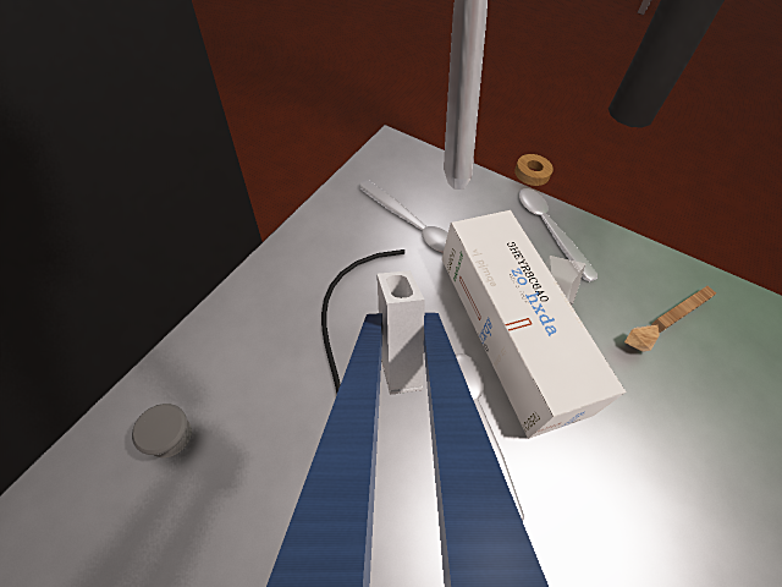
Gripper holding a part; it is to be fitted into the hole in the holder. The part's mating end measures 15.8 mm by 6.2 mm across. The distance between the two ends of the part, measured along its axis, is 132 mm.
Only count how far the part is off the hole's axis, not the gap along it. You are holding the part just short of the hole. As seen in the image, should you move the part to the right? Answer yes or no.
No
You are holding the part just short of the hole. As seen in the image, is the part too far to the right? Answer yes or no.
Yes
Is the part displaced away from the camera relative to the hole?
Yes
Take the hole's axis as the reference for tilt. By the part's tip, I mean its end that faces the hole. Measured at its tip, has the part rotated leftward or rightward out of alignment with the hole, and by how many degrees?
Leftward, 2°
